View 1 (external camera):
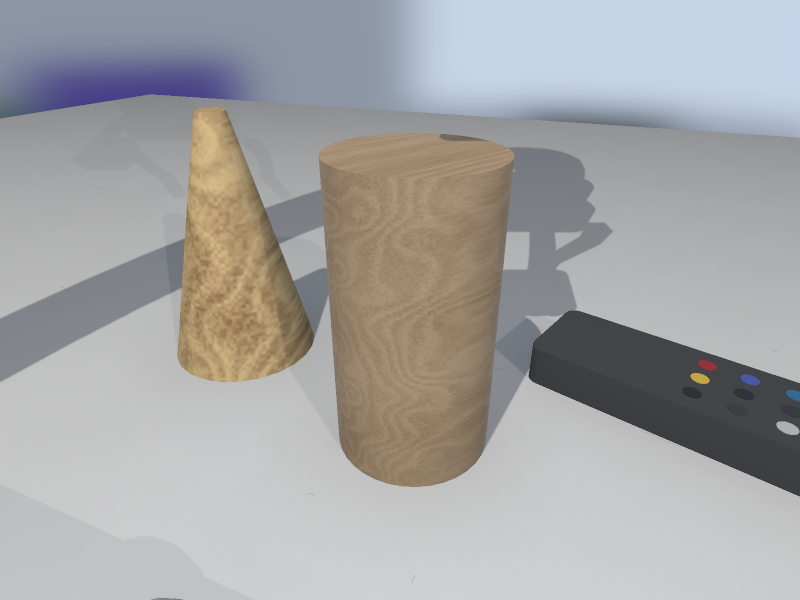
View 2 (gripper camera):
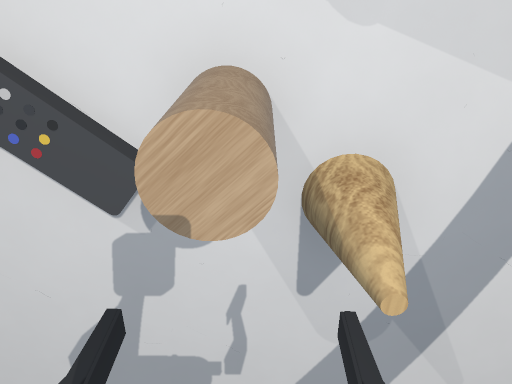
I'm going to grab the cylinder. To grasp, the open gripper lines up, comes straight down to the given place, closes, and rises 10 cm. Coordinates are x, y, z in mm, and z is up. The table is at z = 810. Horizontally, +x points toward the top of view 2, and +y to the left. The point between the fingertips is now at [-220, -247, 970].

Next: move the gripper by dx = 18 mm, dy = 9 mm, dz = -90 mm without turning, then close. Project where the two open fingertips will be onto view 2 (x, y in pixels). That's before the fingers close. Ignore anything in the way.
[154, 172] and [294, 173]

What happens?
It's held firmly, and lifts cleanly.

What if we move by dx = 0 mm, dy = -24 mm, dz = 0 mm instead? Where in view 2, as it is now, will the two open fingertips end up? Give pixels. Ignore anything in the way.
[194, 321] and [410, 324]

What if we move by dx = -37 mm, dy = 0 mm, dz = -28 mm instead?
[155, 339] and [320, 341]

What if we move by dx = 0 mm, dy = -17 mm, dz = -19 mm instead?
[181, 286] and [373, 288]

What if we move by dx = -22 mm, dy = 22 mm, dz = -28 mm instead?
[101, 312] and [272, 314]

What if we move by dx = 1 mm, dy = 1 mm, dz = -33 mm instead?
[145, 262] and [322, 263]

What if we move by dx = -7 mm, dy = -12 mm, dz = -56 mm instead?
[186, 248] and [341, 250]

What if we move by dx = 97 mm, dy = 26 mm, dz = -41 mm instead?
[42, 9] and [265, 10]

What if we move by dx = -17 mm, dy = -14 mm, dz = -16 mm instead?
[176, 325] and [362, 327]
